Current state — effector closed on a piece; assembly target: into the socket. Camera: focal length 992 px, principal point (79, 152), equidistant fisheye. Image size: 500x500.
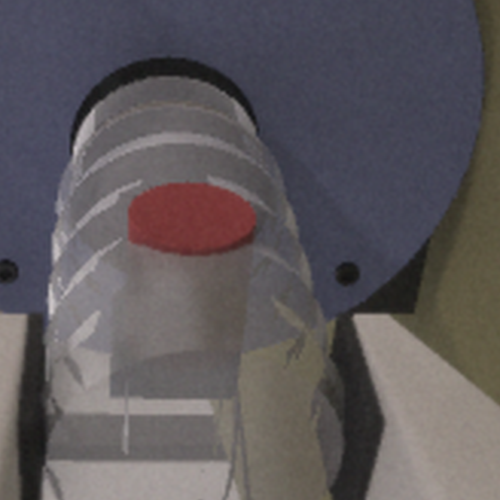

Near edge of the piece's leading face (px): (157, 77)
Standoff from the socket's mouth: 5 mm
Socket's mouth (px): (165, 145)
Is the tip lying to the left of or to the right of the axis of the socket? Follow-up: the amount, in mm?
0 mm
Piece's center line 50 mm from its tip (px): (186, 363)
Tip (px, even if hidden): (166, 158)
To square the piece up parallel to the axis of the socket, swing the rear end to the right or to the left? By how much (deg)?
0 deg
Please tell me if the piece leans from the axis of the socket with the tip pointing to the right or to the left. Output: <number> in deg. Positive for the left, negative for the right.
0
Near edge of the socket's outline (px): (155, 57)
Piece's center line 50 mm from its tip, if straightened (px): (187, 363)
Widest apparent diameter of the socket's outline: 189 px
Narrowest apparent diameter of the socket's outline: 168 px
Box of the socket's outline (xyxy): [70, 57, 259, 225]
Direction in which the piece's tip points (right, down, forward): [0.03, -0.46, 0.88]
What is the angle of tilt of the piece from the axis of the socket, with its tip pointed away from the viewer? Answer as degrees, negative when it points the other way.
0
